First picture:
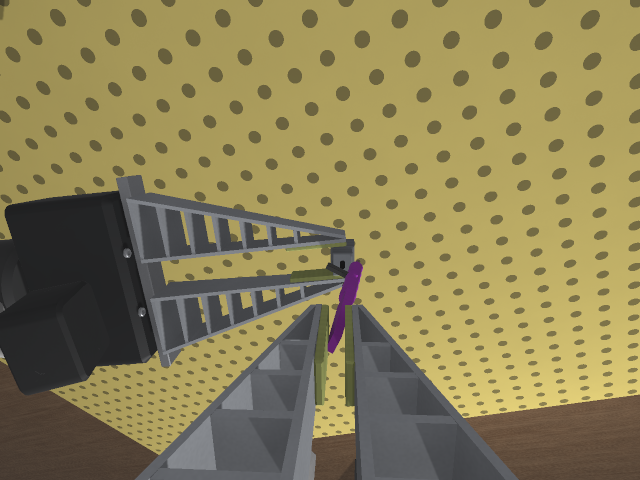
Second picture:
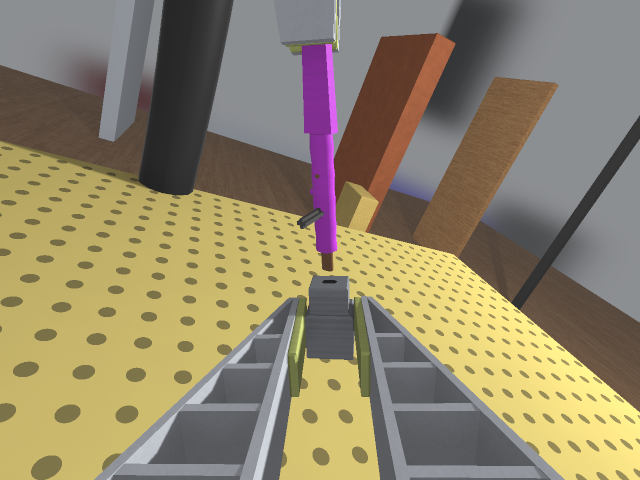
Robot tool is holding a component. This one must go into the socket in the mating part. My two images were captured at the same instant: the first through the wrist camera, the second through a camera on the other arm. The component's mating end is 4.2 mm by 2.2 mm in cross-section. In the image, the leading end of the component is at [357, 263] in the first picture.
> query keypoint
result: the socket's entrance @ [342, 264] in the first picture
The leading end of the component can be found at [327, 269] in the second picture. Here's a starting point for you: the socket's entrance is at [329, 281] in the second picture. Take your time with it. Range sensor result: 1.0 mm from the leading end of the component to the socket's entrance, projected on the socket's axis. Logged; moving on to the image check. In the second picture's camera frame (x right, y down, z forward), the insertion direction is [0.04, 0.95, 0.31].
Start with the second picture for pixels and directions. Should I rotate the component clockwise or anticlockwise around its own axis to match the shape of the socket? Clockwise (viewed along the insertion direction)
anticlockwise
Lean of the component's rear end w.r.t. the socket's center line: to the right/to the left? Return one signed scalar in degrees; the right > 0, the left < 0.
-1
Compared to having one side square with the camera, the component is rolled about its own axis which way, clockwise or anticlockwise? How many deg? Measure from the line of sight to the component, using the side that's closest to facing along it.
Unclear from this view: somewhere between 36° clockwise and 2° anticlockwise. A closer look or another angle would help.
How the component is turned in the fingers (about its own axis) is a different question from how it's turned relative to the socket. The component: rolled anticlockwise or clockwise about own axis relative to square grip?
clockwise
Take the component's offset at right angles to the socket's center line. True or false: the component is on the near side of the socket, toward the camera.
False
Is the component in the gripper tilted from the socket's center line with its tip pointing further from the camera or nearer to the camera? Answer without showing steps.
further
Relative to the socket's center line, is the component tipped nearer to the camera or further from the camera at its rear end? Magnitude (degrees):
7° nearer
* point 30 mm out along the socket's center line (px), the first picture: [342, 286]
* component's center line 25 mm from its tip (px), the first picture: [352, 280]
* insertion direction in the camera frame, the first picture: [0.07, -0.25, 0.97]
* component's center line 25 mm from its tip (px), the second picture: [324, 199]
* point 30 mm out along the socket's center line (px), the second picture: [326, 189]
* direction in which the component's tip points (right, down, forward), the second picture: [0.05, 0.90, 0.43]
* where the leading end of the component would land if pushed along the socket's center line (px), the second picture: [327, 272]
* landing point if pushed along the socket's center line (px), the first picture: [357, 262]
